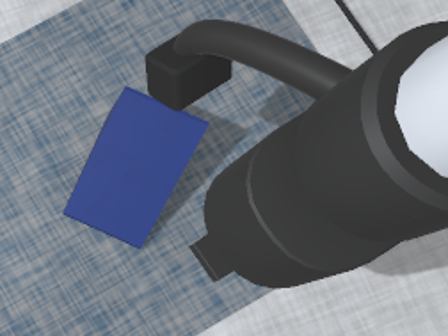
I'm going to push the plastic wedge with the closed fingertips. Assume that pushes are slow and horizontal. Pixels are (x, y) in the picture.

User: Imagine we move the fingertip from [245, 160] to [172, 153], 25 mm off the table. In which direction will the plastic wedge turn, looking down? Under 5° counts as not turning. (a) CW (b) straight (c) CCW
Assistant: b
